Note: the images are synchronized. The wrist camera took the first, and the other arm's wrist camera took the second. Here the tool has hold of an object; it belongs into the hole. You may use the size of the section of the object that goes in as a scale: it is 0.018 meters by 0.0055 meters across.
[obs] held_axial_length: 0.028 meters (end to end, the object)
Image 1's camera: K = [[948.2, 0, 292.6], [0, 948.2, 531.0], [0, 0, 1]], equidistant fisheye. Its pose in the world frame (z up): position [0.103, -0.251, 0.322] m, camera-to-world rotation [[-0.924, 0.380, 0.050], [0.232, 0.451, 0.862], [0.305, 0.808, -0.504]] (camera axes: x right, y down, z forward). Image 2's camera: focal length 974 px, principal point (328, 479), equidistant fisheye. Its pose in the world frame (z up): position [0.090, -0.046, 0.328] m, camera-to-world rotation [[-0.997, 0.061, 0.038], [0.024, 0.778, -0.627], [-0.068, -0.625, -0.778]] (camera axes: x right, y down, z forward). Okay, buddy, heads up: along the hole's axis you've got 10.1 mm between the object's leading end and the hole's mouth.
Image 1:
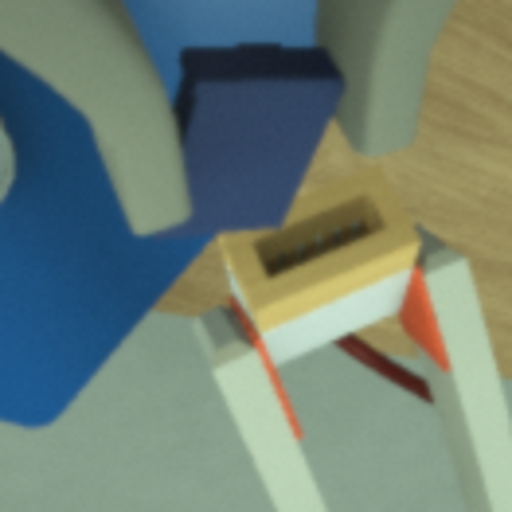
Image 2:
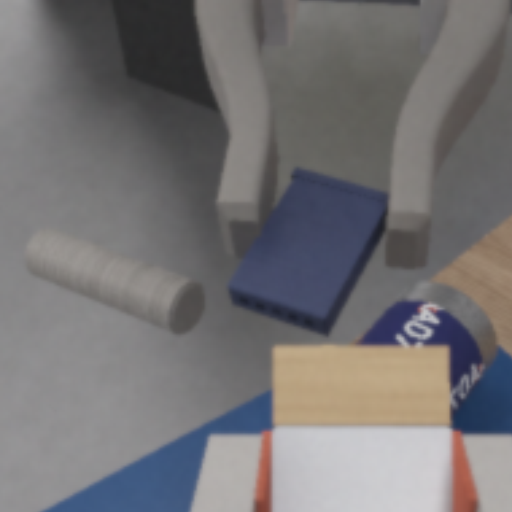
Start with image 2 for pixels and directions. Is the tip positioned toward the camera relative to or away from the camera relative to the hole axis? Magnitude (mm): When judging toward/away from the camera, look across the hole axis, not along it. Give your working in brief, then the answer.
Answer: Image 2: tip at (276, 311), hole at (359, 360)
Image 1: tip at (213, 219), hole at (319, 234)
Let g be the gap along the axis, d the offset away from image 2's camera, and s the offset to the right in image 2
s ≈ -13.4 mm
In image 2 it looks 8.2 mm out along the axis: 0.94 g - 0.33 d - 0.02 s = 8.2
In image 1 it looks 2.1 mm out along the axis: 0.36 g + 0.83 d + 0.42 s = 2.1
Solving: g = 10.2 mm, d = 4.9 mm
Final answer: away, 4.9 mm

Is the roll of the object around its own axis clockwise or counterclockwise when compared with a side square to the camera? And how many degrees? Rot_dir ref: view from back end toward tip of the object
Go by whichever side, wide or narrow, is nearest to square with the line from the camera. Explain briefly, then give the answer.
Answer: Across its tip, its midline runs from (228, 296) to (326, 328)
Square to the camera, that would run from (229, 285) to (323, 338)
So it's rolled about 23° clockwise
Final answer: clockwise, 23 deg

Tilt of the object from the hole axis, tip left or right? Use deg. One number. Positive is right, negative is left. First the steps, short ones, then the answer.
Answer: Tip at (276, 311)
20 mm back along its center line: (327, 224)
If it were straight, that would be at (278, 205)
The difference has a component of 48.7 px right
At about 5.79 px/mm, that's 48.7 / 5.79 = 8.4 mm
Its back end leans asin(8.4 / 20) = 25° that way, so its tip points left
Final answer: -25

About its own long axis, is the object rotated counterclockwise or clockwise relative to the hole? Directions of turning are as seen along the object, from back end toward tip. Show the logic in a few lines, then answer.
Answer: Across its tip, its midline runs from (228, 296) to (326, 328)
Matched to the hole, that would run from (228, 292) to (326, 332)
So it's rolled about 8° clockwise
Final answer: clockwise

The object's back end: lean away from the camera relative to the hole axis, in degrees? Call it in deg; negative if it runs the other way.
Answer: 10

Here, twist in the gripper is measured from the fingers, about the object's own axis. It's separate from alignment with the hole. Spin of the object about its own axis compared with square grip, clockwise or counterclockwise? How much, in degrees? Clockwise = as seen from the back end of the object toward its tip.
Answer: clockwise, 3 deg
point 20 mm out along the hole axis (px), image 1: (319, 177)
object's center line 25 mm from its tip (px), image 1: (263, 82)
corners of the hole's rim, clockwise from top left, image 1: (250, 242), (368, 192), (387, 228), (269, 279)
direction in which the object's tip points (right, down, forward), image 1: [-0.29, 0.38, 0.88]
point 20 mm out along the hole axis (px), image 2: (358, 245)
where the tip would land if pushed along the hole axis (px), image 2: (275, 369)
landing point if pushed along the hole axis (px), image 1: (220, 245)
